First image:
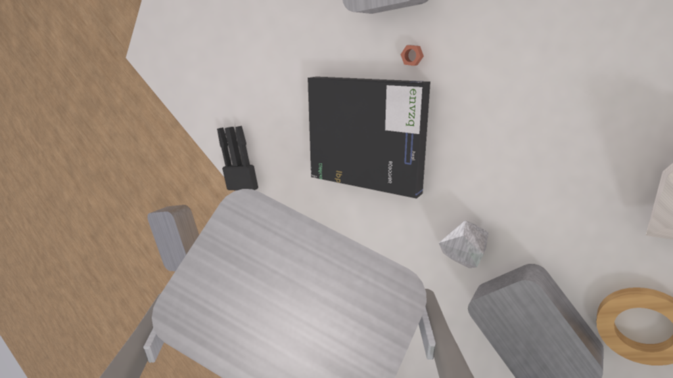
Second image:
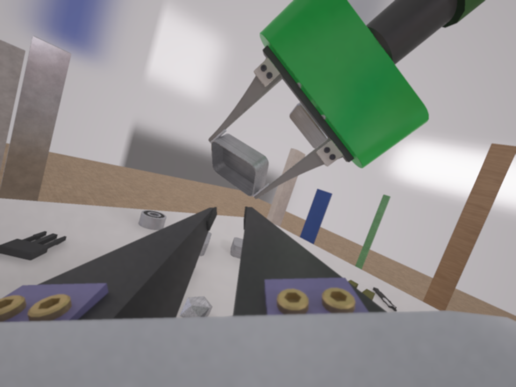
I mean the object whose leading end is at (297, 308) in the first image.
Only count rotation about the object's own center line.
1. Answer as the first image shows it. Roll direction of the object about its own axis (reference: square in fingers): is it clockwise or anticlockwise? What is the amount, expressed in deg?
Clockwise, 28°
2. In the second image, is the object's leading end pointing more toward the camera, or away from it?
Toward
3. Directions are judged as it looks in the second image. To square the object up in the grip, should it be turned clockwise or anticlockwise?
Clockwise
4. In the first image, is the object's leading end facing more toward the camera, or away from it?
Away
